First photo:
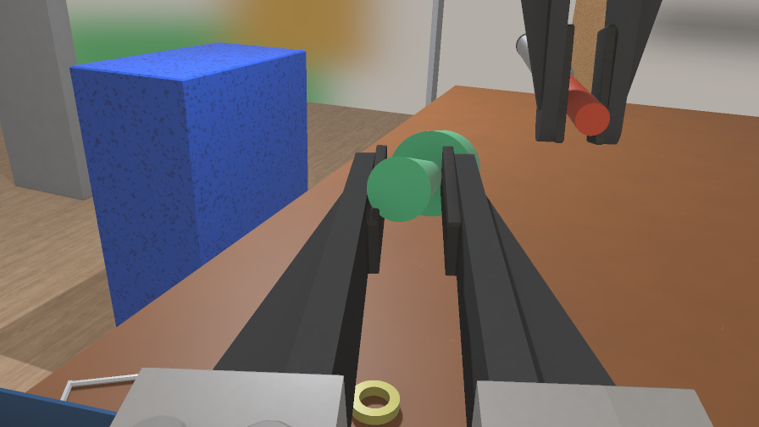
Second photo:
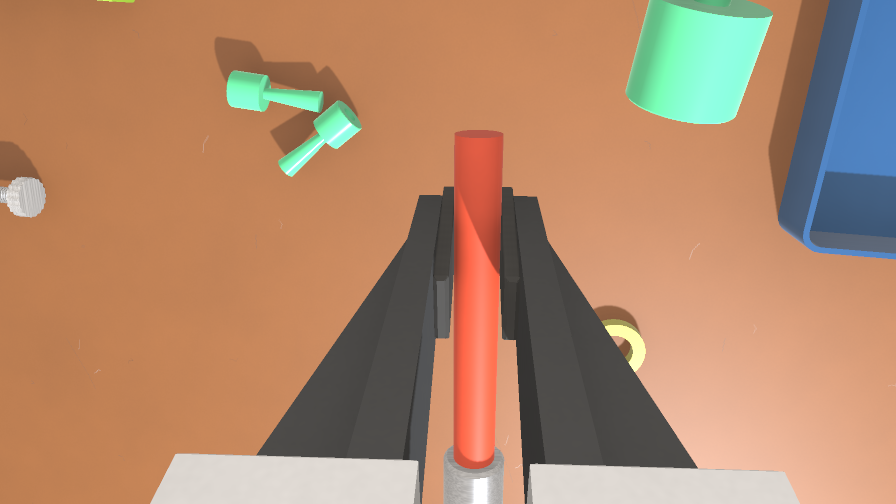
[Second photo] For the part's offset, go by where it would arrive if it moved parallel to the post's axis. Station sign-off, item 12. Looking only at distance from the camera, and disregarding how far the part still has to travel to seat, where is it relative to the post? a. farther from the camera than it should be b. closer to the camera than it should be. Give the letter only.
a
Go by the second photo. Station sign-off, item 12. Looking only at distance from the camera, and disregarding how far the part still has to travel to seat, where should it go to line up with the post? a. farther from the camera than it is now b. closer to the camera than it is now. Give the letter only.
b
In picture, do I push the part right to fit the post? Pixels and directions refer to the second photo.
No
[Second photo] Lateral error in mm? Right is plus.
27.5 mm
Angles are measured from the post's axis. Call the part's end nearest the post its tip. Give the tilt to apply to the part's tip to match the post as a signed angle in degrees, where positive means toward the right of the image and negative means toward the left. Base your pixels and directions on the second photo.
+9°
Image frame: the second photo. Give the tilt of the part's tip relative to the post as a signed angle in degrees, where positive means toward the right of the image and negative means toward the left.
-9°
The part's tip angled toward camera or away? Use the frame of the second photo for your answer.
away
